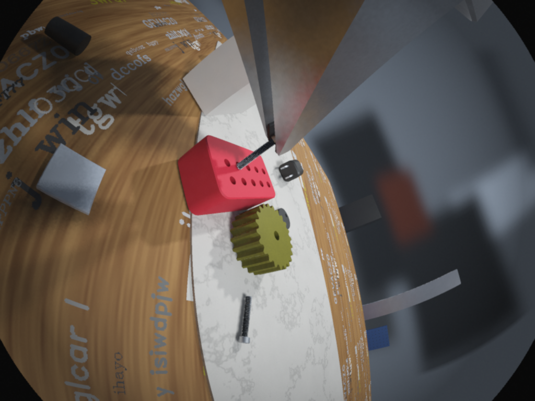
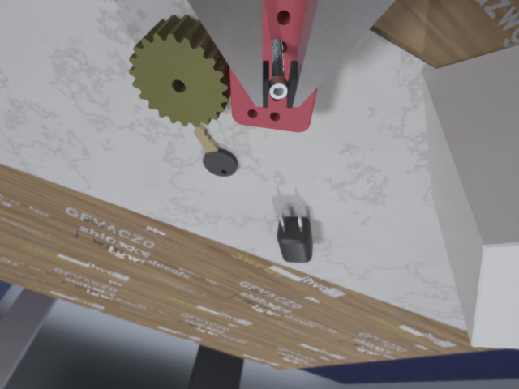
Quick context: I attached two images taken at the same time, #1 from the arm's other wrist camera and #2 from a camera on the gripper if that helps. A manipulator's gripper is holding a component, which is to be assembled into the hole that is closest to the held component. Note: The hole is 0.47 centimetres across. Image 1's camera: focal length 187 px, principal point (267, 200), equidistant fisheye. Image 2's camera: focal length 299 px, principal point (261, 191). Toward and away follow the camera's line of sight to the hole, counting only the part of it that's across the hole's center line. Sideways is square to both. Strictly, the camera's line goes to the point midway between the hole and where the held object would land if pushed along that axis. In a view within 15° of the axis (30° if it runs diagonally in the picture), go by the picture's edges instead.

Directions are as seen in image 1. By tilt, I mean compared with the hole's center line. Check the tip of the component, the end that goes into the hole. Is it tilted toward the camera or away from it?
Toward the camera
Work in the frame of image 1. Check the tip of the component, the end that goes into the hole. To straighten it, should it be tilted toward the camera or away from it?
Away from it
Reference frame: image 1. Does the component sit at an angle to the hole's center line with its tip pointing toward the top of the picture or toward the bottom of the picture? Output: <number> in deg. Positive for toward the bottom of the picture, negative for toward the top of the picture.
6
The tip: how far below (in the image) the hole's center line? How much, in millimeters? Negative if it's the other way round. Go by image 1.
0.8
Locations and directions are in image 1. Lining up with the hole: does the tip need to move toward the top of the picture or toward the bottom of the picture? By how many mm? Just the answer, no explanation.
Up, 0.8 mm
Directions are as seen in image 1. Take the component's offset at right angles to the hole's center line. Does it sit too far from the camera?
No.
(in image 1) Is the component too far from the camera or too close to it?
Too close to the camera, by 2.0 mm.
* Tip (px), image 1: (238, 167)
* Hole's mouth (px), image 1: (238, 165)
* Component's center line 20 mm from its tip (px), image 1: (267, 145)
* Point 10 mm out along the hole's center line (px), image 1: (252, 157)
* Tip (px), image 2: (276, 43)
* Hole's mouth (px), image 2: (281, 47)
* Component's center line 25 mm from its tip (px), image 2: (278, 85)
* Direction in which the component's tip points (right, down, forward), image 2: [0.01, -0.81, 0.59]
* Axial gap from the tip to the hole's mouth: 0.4 mm
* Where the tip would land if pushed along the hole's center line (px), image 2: (277, 43)
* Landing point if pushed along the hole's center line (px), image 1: (237, 167)
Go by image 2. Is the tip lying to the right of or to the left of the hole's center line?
Left
